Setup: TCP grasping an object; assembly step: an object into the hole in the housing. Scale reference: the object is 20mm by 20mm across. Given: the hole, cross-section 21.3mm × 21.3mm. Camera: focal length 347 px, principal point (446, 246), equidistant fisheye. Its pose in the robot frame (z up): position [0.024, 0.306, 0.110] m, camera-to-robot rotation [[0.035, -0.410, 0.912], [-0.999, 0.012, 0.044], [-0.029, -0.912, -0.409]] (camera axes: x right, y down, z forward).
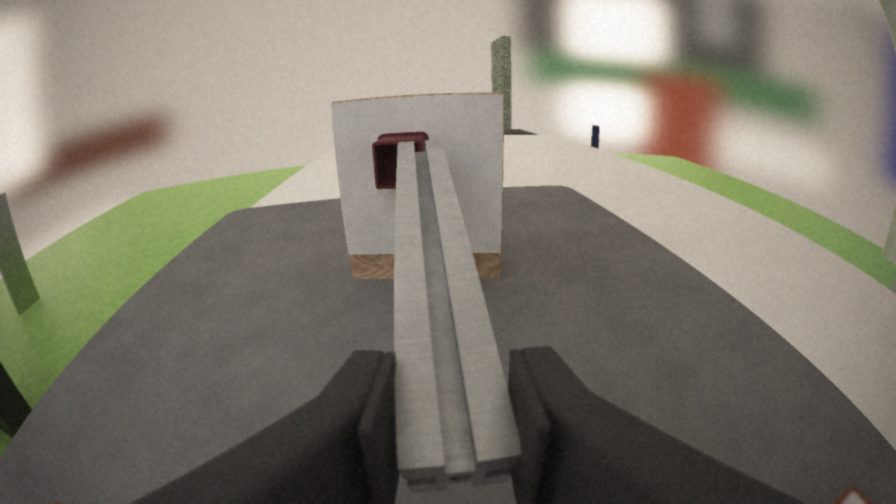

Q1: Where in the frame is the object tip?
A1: (420, 160)
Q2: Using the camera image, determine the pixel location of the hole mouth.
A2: (397, 165)
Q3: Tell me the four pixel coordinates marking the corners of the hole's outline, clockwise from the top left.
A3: (374, 145), (417, 142), (419, 185), (378, 186)
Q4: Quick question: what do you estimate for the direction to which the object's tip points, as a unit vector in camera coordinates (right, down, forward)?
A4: [-0.11, -0.61, 0.79]
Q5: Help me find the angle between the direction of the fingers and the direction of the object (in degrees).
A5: 28.6
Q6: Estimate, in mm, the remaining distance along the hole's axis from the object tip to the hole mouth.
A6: Can't tell exactly when looking along the axis: roughly 0 to 10 mm. A side view would settle it.
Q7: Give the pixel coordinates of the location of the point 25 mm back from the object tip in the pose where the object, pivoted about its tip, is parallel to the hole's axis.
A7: (414, 171)
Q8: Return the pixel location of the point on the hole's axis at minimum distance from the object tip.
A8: (395, 166)
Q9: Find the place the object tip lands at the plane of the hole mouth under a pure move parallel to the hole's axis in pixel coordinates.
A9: (421, 158)
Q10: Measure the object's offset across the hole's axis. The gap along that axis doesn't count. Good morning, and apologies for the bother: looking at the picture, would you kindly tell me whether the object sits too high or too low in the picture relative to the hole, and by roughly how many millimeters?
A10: Too high, by 2.9 mm
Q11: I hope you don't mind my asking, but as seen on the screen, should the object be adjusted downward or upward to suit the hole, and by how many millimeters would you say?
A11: Downward, 2.9 mm
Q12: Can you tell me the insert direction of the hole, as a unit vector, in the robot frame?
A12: [1.00, 0.00, 0.00]
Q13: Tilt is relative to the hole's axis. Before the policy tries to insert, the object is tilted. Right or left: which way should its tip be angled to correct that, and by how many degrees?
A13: Right, 8.1 degrees
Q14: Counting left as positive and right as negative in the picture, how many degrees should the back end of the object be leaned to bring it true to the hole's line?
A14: 8.1°
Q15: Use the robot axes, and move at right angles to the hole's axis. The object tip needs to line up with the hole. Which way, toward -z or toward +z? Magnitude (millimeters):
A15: 2.6 mm -z
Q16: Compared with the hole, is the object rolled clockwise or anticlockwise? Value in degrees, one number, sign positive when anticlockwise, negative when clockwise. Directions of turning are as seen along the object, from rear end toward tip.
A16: 0.0
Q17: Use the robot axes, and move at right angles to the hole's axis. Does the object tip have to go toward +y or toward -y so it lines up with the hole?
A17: +y
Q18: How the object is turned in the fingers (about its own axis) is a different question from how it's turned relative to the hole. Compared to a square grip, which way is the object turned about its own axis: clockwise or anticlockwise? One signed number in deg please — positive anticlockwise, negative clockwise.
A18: -0.2
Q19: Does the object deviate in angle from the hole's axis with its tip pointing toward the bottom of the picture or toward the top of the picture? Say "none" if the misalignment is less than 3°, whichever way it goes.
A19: up
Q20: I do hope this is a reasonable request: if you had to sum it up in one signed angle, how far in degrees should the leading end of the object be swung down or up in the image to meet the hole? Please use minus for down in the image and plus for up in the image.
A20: -13.3°
